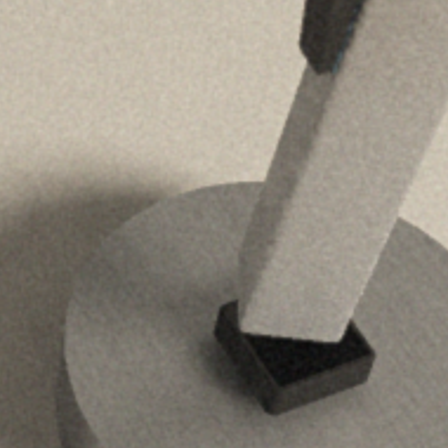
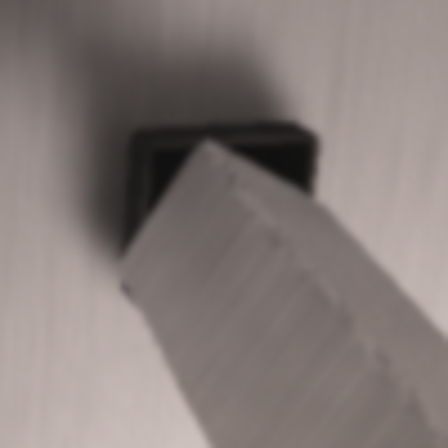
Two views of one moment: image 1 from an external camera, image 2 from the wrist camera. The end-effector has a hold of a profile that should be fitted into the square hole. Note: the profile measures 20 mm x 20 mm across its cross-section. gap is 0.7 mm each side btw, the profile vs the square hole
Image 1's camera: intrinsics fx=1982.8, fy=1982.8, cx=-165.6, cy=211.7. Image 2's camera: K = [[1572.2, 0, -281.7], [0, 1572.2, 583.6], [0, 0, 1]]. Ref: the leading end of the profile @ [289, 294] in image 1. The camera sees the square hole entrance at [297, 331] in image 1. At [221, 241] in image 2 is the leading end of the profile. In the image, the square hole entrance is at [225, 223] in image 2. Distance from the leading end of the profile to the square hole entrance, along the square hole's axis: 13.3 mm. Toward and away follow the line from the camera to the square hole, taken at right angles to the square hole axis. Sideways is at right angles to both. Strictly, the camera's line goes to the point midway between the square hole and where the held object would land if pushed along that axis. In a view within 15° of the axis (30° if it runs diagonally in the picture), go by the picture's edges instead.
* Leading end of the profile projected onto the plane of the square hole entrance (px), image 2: [195, 218]
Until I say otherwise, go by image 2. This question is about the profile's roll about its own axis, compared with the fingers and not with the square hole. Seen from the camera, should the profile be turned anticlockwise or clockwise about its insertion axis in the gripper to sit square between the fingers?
Anticlockwise
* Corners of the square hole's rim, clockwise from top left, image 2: [152, 148], [312, 140], [295, 296], [141, 302]
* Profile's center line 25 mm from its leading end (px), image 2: [272, 313]
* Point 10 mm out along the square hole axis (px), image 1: [306, 301]
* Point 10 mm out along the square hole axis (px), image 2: [245, 240]
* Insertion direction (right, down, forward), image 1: [0.00, 0.64, 0.77]
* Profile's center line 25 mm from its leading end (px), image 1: [317, 224]
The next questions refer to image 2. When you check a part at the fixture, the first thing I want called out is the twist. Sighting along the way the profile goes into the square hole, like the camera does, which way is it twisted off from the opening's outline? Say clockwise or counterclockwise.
clockwise
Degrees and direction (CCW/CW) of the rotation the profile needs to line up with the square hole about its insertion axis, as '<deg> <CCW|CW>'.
30 CCW
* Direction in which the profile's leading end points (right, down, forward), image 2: [0.03, -0.52, 0.85]
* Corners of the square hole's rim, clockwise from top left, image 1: [225, 308], [314, 276], [371, 353], [279, 387]
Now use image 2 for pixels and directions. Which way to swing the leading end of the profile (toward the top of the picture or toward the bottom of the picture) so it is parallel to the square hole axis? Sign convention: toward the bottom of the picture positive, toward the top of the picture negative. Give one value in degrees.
6
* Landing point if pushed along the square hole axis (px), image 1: [277, 333]
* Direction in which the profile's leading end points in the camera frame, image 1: [-0.02, 0.56, 0.83]
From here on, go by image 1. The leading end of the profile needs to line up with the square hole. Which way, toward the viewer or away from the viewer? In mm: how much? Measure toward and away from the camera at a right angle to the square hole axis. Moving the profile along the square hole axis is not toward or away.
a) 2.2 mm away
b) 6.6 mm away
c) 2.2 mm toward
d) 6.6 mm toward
a
